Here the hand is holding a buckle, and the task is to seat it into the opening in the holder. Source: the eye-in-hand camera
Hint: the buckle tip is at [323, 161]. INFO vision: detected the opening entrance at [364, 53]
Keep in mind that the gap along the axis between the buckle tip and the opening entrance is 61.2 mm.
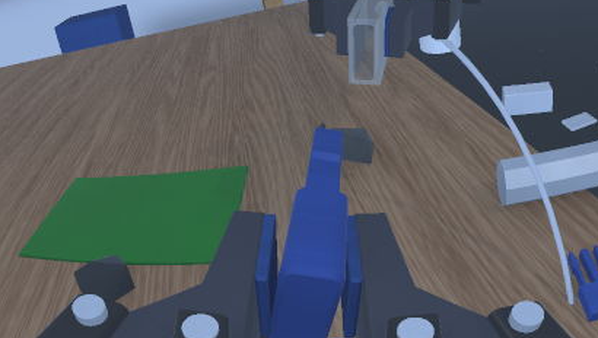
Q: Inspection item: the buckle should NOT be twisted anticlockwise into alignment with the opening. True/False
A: False

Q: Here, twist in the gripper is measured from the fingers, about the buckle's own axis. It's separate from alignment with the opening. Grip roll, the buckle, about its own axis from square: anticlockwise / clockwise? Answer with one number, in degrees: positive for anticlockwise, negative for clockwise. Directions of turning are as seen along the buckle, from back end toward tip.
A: -7.4

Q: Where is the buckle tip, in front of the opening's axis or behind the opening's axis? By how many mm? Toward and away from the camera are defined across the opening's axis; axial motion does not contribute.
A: 1.9 mm behind

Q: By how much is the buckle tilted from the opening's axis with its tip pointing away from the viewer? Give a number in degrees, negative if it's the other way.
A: 8.2

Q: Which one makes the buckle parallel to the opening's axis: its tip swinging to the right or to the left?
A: right

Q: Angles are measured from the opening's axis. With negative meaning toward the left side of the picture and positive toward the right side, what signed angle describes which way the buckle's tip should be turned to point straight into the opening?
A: +8.1°

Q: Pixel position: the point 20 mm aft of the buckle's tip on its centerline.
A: [316, 214]

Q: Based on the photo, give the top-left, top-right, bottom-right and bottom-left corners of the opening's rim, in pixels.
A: [353, 24], [374, 25], [374, 80], [354, 79]

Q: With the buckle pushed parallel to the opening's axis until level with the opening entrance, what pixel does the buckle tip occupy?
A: [363, 58]
